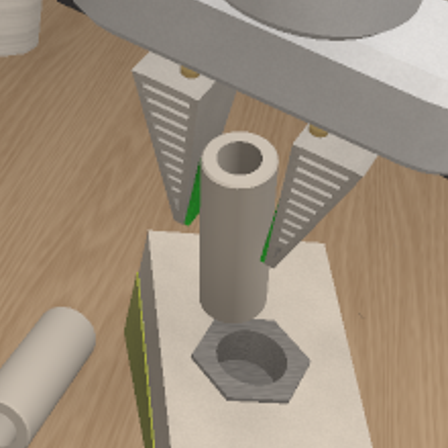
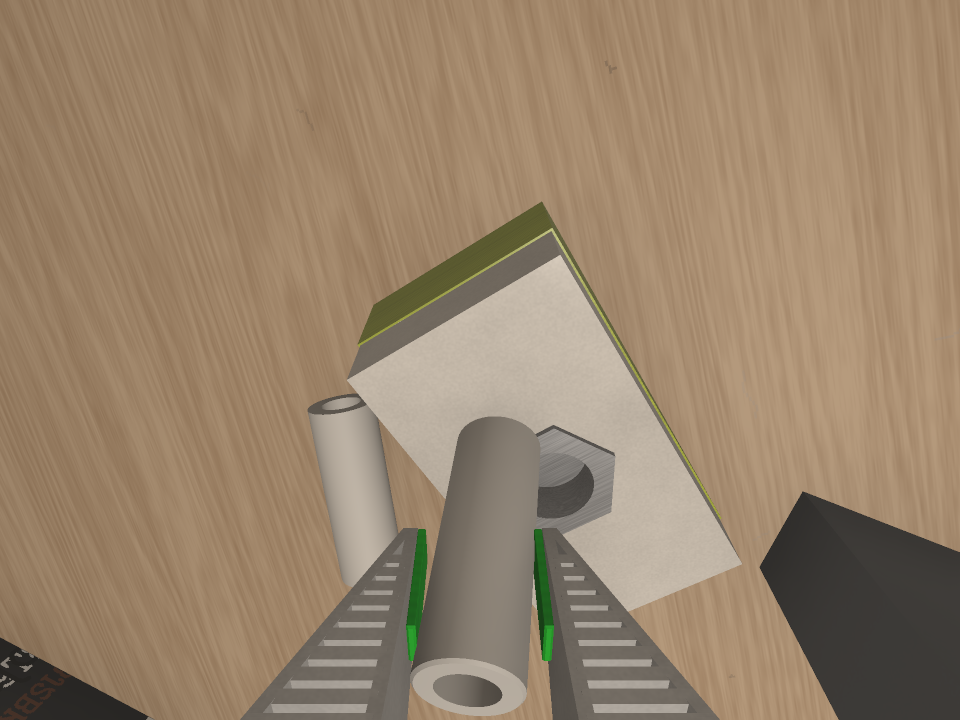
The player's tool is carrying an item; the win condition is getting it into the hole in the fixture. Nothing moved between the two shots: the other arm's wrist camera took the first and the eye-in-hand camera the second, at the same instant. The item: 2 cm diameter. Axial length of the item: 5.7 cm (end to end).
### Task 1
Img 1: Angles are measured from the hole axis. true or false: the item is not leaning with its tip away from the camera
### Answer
false
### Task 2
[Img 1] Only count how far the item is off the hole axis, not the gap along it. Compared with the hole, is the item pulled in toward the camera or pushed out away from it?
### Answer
Pushed out
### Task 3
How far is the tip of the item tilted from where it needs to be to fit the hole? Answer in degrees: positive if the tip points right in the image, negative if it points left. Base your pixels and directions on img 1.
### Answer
+8.8°
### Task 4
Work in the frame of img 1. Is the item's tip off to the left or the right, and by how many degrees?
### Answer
The right, 8.8°
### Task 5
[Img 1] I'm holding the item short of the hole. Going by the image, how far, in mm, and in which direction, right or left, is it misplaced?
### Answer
10.8 mm, left
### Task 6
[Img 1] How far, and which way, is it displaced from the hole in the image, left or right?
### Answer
10.8 mm left
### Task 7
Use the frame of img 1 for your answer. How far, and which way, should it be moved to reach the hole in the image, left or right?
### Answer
10.8 mm right
